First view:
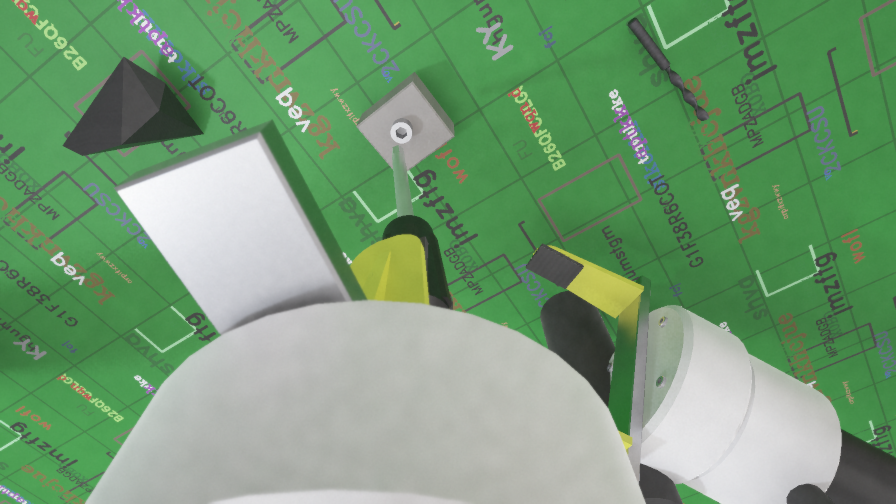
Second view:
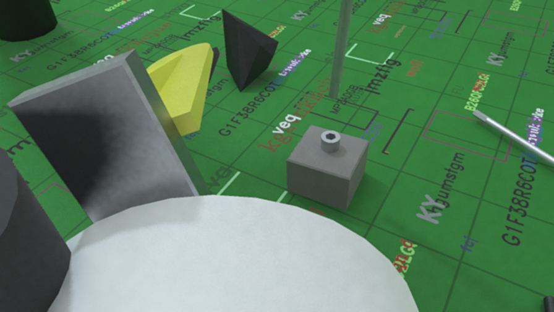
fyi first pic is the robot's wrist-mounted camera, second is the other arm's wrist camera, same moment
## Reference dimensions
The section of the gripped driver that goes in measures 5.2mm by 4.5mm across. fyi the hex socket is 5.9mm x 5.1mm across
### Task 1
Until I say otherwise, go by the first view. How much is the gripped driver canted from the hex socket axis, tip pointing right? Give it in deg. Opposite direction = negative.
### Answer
-6

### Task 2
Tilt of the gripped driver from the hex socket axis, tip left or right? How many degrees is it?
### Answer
left, 6°

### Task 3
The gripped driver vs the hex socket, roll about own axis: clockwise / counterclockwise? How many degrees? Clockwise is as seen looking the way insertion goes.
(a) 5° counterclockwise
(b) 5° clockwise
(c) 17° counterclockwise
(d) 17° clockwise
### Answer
d

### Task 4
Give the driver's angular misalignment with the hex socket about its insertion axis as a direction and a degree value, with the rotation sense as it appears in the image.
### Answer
clockwise 17 deg

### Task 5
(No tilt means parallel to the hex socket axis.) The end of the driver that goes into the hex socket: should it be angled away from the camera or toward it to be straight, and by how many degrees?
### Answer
Toward the camera, 2°

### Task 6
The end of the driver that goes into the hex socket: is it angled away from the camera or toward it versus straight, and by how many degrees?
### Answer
Away from the camera, 2°
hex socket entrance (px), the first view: [401, 133]
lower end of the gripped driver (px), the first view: [397, 150]
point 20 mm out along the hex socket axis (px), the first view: [398, 146]
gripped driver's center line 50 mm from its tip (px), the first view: [403, 197]
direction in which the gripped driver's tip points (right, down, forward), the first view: [-0.12, -0.48, 0.87]
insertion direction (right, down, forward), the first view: [-0.01, -0.49, 0.87]
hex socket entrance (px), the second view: [330, 136]
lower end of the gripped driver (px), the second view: [333, 96]
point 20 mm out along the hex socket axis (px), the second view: [332, 105]
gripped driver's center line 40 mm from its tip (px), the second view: [344, 21]
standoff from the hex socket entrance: 25.3 mm
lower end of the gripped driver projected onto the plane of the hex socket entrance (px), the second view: [330, 136]
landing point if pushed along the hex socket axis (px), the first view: [401, 132]
